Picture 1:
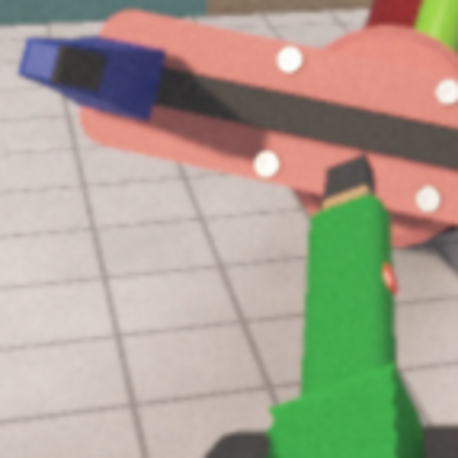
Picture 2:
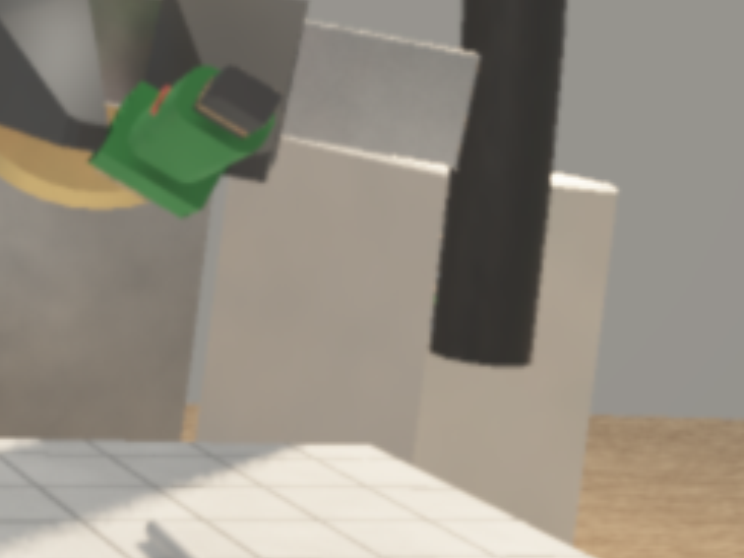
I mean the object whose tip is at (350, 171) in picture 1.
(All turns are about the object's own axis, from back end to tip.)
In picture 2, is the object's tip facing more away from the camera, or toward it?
Toward
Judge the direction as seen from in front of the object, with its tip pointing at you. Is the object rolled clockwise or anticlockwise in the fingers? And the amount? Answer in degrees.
Clockwise, 21 degrees
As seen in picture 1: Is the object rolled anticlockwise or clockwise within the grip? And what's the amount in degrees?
Anticlockwise, 21 degrees
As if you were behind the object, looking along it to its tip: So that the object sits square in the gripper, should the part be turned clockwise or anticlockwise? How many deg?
Clockwise, 21 degrees
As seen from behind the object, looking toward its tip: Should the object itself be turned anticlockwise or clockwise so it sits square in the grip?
Clockwise
